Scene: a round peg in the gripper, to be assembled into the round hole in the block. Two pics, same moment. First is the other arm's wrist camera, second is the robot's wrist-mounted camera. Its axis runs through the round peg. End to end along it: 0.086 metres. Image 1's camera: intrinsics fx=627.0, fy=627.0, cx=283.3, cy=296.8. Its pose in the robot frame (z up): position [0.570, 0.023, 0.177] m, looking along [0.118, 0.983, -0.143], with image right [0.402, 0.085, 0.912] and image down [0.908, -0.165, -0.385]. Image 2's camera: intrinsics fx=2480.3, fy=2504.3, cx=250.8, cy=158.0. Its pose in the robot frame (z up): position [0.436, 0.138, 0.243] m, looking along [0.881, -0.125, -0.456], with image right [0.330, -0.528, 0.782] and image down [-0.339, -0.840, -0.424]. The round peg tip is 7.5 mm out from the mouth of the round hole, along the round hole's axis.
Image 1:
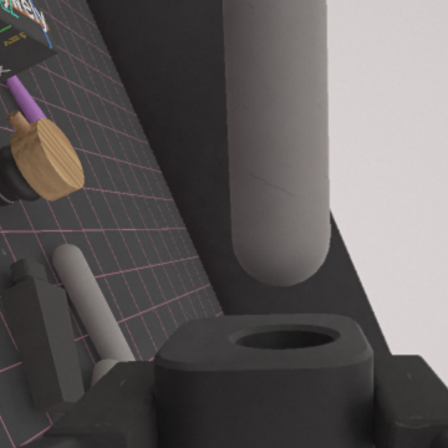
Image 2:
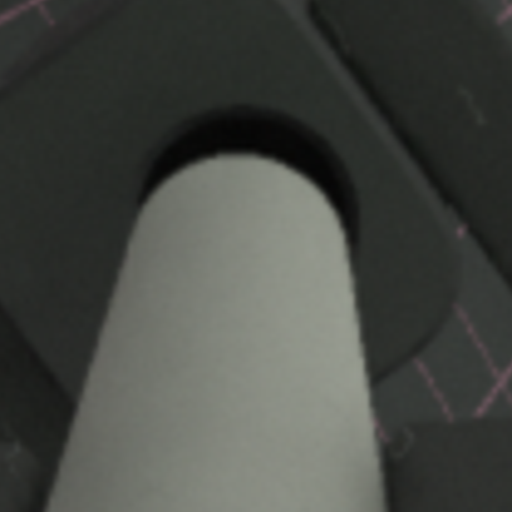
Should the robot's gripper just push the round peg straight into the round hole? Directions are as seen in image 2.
Yes. It's lined up and straight, so push it straight in.
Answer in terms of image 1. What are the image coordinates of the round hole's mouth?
(284, 335)
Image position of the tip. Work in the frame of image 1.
(282, 285)
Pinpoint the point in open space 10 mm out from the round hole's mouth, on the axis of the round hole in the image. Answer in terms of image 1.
(282, 268)
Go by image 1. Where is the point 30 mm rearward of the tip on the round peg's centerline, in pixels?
(276, 68)
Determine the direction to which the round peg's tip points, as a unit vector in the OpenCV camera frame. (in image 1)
[0.03, 0.99, 0.16]
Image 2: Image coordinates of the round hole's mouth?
(241, 223)
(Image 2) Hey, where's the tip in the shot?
(239, 245)
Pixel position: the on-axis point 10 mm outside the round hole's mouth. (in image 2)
(240, 250)
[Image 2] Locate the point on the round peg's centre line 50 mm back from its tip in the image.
(223, 447)
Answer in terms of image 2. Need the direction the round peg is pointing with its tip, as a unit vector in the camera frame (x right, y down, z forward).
[0.01, -0.15, 0.99]
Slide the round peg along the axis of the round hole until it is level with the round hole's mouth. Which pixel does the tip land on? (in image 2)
(240, 225)
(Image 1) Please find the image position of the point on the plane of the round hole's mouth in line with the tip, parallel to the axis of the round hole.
(283, 335)
